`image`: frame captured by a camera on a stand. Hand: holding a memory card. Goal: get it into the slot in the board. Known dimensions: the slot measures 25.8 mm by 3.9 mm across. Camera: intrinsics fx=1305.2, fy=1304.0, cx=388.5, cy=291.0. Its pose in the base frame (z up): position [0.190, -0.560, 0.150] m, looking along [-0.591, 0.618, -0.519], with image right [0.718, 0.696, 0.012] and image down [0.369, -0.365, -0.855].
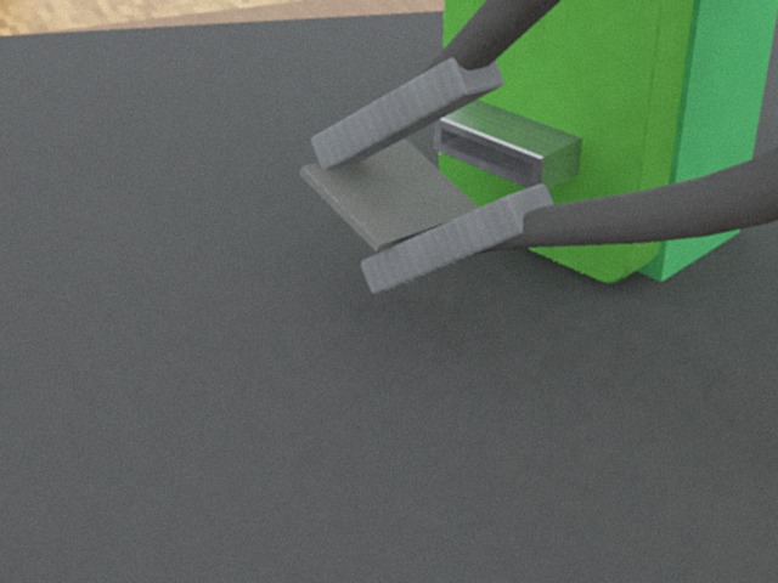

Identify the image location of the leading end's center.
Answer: (441, 177)
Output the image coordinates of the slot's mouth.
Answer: (485, 153)
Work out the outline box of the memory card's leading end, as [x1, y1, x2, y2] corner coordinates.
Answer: [402, 138, 482, 217]
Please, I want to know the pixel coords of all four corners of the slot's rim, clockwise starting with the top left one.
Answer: (441, 127), (532, 164), (531, 181), (440, 144)
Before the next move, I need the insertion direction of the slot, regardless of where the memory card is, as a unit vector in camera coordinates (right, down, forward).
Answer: [0.70, -0.36, 0.62]
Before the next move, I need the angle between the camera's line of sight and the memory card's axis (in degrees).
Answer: 41
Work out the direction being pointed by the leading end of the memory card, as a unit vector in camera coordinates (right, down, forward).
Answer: [0.66, -0.26, 0.71]
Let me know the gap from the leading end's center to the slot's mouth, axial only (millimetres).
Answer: 11.2
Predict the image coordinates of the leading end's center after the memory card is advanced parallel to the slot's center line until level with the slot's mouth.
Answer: (476, 161)
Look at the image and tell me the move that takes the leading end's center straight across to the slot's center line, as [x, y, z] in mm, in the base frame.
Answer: [2.4, 0.0, 2.6]
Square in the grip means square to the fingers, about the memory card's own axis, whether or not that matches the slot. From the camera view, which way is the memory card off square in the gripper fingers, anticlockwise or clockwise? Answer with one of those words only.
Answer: anticlockwise
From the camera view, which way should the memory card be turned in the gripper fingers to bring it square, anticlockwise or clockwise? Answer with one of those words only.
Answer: clockwise
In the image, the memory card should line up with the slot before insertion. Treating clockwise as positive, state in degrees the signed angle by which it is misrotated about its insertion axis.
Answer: +22°
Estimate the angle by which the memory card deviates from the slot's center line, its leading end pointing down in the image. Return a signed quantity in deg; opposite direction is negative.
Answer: 5
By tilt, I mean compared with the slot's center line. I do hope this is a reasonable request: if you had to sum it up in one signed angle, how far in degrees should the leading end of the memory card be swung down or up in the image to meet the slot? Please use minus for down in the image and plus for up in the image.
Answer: +5°
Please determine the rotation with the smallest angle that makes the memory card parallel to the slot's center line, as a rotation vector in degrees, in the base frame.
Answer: [8, 0, -2]
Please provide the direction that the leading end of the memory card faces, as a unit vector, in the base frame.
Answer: [-0.04, 0.99, -0.14]
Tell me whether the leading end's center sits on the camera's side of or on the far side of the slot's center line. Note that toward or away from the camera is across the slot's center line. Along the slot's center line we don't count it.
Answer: far side
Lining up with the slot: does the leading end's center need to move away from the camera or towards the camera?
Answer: towards
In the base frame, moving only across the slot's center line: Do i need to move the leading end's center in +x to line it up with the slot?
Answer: yes
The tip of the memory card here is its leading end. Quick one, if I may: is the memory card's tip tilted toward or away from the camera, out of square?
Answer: Away
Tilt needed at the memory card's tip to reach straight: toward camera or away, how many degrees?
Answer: Toward, 7°
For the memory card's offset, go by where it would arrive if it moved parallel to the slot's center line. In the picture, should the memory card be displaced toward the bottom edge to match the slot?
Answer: No
